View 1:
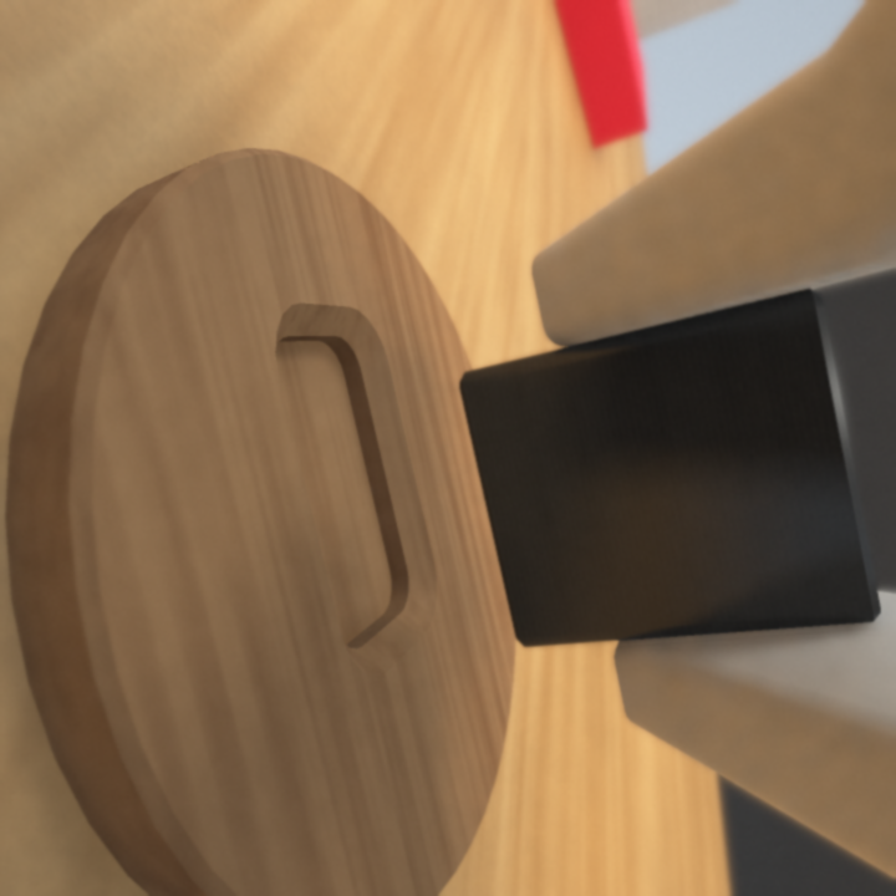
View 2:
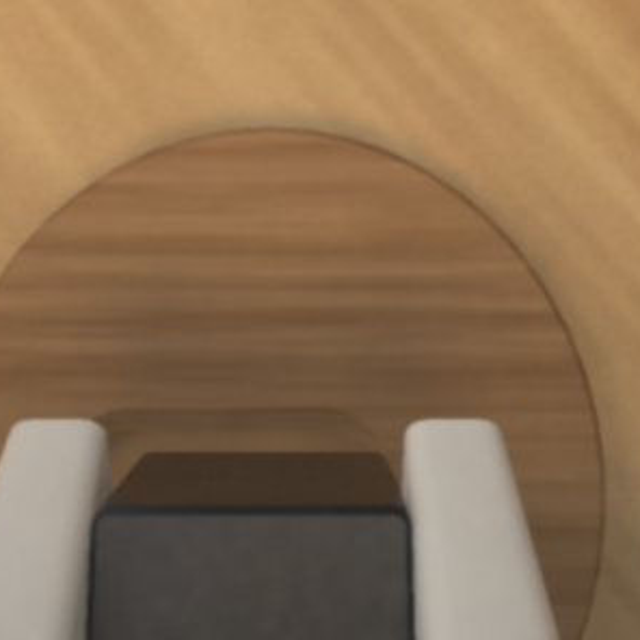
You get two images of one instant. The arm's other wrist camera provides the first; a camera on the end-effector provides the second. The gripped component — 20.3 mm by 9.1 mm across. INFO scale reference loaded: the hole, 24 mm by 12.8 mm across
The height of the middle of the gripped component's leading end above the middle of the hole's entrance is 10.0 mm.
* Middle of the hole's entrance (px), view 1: [368, 481]
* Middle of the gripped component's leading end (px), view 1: [504, 501]
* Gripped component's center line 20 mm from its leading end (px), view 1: [792, 455]
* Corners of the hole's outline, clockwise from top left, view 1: [285, 329], [371, 331], [432, 599], [364, 661]
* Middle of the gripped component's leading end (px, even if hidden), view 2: [263, 513]
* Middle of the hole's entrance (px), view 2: [225, 513]
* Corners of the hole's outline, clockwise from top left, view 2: [90, 432], [362, 432], [364, 596], [82, 596]
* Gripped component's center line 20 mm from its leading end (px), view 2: [252, 577]
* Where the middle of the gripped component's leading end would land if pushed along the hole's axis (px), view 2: [266, 490]
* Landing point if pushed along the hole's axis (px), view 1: [388, 519]

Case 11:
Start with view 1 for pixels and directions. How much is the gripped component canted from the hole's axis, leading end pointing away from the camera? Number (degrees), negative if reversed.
0

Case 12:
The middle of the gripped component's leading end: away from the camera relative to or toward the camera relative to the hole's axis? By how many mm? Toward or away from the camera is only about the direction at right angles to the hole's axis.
Away, 2.3 mm
